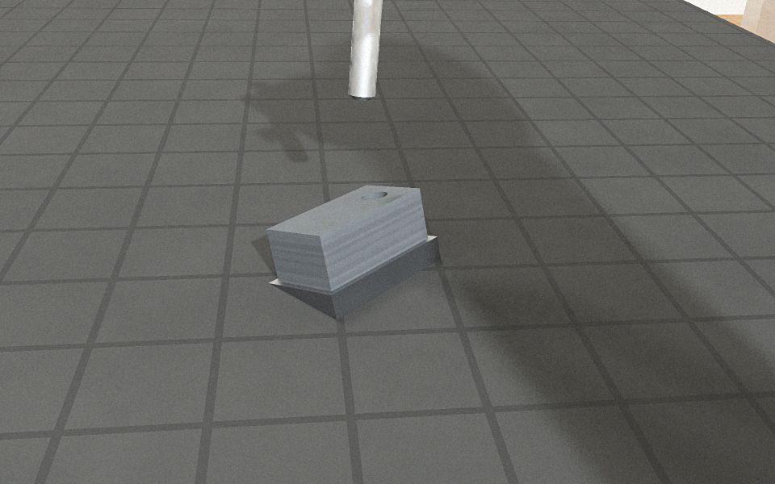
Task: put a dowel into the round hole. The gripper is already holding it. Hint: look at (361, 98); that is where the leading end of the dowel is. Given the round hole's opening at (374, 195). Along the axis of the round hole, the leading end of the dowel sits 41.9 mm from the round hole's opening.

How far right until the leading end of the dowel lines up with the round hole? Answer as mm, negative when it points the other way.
-2.1

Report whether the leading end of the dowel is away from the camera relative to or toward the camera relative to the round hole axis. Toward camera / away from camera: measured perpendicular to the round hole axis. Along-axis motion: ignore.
Toward

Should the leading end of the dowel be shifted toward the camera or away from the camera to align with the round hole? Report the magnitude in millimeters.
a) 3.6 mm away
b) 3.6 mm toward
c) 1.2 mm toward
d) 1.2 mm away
a

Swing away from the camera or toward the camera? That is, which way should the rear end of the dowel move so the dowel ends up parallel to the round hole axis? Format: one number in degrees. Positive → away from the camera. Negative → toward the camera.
2

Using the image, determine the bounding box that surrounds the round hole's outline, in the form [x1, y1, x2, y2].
[361, 191, 387, 200]

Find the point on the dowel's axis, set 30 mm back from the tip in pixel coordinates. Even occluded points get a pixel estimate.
(366, 22)

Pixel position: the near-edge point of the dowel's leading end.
(361, 100)

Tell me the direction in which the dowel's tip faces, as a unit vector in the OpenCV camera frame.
[-0.08, 0.94, 0.34]

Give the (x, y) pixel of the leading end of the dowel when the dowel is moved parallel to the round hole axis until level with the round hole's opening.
(379, 197)
